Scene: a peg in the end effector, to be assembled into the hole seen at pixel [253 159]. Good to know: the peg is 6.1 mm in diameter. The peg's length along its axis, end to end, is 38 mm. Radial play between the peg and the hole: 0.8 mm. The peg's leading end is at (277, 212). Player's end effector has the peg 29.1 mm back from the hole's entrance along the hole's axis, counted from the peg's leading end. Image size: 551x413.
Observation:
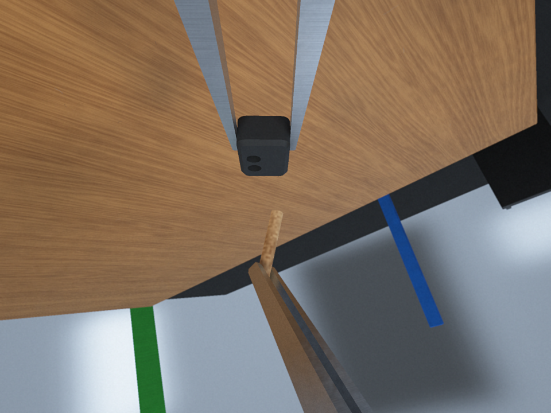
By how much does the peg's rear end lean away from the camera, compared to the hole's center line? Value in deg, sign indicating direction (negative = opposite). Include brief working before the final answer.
Tip at (277, 212)
20 mm back along its center line: (269, 249)
If it were straight, that would be at (277, 250)
The difference has a component of 0.2 px toward the camera
At about 0.46 px/mm, that's 0.2 / 0.46 = 0.4 mm
Its rear end leans asin(0.4 / 20) = 1° that way, so its tip points away from the camera
Answer: -1
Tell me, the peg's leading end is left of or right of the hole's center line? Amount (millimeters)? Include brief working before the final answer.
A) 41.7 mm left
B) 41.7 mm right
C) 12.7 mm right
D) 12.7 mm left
Tip at (277, 212), hole at (253, 159)
Gap along the axis ≈ 29.1 mm
Pushed straight in, it lands at (277, 161)
Its miss has a component of 23.6 px right
Scale that way ≈ 1.86 px/mm
Offset = 23.6 / 1.86 = 12.7 mm
Answer: C
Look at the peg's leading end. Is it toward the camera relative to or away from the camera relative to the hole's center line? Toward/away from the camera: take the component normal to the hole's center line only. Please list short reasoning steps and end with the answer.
Tip at (277, 212), hole at (253, 159)
Gap along the axis ≈ 29.1 mm
Pushed straight in, it lands at (277, 161)
Its miss has a component of 2.1 px away from the camera
Scale that way ≈ 0.88 px/mm
Offset = 2.1 / 0.88 = 2.4 mm
Answer: Away
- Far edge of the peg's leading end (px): (277, 214)
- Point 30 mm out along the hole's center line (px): (252, 212)
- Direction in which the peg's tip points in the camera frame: [0.20, -0.91, 0.36]
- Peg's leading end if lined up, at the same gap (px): (252, 210)
